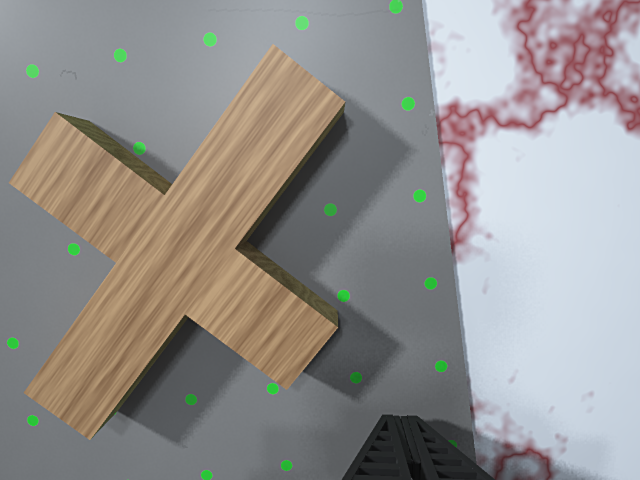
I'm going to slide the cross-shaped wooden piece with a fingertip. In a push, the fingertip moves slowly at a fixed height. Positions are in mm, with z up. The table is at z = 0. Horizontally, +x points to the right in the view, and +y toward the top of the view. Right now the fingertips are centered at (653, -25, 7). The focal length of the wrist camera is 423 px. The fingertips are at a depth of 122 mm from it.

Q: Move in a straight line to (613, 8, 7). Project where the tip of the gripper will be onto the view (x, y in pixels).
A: (262, 312)

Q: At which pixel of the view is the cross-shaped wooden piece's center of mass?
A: (185, 251)

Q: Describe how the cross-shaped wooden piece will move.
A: It slides along with almost no turn.
